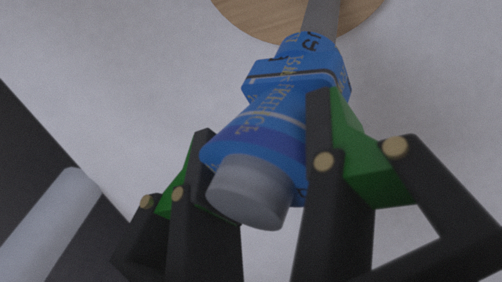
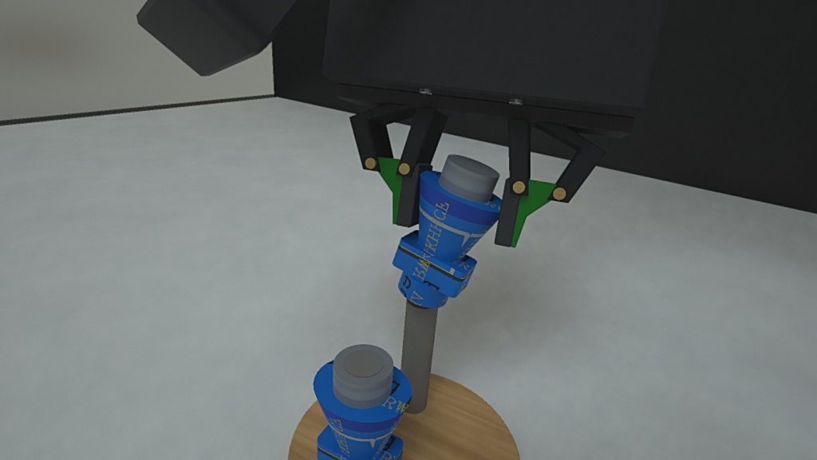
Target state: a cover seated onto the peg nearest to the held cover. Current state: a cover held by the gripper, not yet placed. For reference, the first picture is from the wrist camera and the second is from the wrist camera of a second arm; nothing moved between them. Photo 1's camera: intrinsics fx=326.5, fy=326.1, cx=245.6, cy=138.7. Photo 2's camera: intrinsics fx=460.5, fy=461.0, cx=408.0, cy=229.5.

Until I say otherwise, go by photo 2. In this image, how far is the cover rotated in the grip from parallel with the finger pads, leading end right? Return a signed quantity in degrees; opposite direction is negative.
-14
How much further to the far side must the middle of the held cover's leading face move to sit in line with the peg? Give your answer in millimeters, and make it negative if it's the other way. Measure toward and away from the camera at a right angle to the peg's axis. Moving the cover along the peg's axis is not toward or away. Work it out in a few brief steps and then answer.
Photo 2: leading end at (422, 292), peg at (422, 299)
Photo 1: leading end at (309, 58), peg at (313, 55)
Let g be the gap along the axis, d the offset away from photo 2's camera, and s the offset to the right in photo 2
s ≈ -0.5 mm
In photo 2 it looks 3.2 mm out along the axis: 0.84 g + 0.54 d = 3.2
In photo 1 it looks -1.2 mm across the axis (right is positive): 0.75 d - 0.67 s = -1.2
Solving: g = 5.1 mm, d = -2.0 mm
Answer: 2.0
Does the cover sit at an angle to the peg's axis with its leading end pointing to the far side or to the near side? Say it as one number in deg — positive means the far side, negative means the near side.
-2
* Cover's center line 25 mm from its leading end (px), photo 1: (288, 107)
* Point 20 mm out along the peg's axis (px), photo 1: (307, 85)
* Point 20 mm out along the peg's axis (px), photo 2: (426, 262)
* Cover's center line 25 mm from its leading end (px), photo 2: (441, 246)
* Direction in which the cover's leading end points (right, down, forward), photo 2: [-0.32, 0.87, 0.39]
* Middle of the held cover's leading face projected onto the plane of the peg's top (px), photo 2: (421, 302)
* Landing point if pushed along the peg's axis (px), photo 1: (311, 51)
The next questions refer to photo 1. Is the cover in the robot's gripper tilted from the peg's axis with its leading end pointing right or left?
Right
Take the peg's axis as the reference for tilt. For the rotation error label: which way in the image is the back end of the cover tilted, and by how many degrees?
Left, 8°
